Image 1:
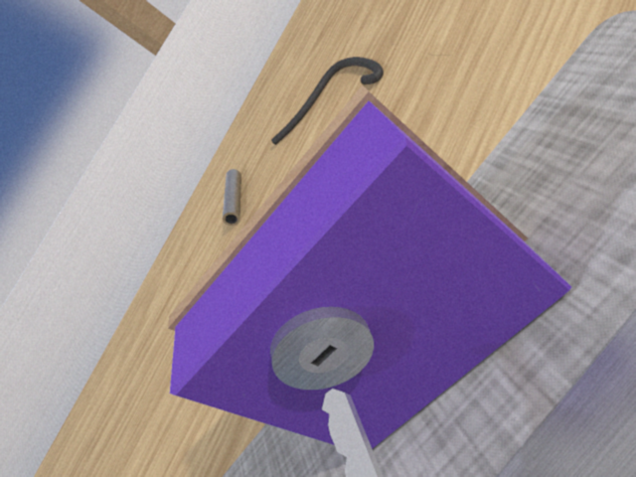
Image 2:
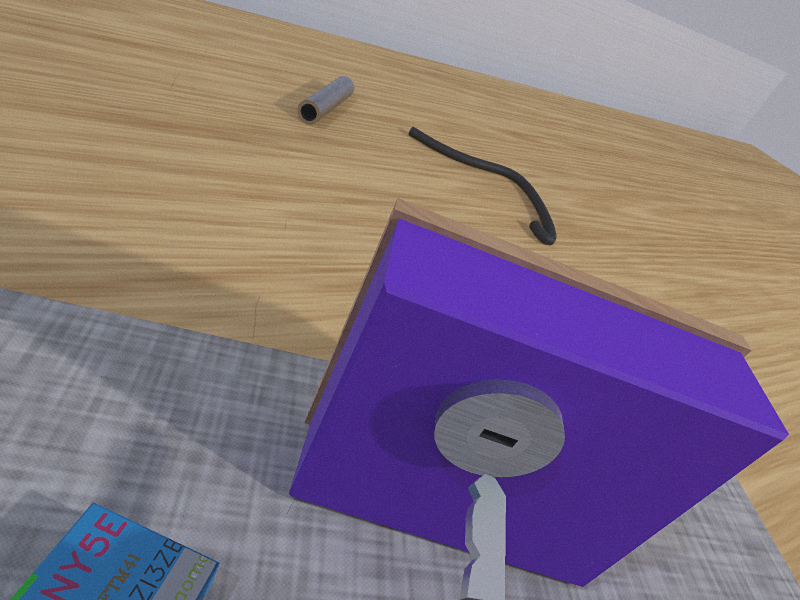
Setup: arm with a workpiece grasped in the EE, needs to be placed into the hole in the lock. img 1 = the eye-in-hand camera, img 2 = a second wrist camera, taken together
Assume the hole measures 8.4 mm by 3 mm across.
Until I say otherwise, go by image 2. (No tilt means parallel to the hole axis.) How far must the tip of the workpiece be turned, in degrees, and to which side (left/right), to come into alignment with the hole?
3.4 degrees, left

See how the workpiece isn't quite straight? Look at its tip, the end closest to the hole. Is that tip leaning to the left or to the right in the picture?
Right

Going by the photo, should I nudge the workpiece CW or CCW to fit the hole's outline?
Nudge it 7.7° CCW.

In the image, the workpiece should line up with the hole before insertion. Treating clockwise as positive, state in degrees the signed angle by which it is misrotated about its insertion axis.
+7.7°

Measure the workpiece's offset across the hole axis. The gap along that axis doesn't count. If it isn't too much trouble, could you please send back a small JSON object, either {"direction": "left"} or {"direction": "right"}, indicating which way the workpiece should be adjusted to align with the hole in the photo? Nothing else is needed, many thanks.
{"direction": "right"}

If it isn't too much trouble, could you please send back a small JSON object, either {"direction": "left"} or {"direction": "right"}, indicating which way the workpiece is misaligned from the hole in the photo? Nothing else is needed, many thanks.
{"direction": "left"}

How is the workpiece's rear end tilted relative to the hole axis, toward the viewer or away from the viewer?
Away

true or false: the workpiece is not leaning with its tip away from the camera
true

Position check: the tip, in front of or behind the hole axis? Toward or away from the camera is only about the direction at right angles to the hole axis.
Behind

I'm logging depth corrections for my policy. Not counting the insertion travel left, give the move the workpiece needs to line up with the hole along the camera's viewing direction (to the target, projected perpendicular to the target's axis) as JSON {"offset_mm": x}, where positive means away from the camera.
{"offset_mm": -0.7}

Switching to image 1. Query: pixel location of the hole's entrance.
(323, 355)

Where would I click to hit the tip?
(332, 392)

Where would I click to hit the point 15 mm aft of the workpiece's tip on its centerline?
(352, 447)

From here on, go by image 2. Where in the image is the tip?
(486, 478)

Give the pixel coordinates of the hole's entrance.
(498, 438)

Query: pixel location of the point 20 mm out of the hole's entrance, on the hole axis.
(502, 520)

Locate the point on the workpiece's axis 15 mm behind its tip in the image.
(483, 550)

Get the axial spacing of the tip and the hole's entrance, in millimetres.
10.0

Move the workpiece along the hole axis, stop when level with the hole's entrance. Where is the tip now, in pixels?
(485, 440)

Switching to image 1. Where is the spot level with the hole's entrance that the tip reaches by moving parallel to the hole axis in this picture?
(323, 362)

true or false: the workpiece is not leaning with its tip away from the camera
true

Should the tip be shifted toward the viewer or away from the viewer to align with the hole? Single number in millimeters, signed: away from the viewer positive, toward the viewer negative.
-2.8

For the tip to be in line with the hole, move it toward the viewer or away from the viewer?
Toward
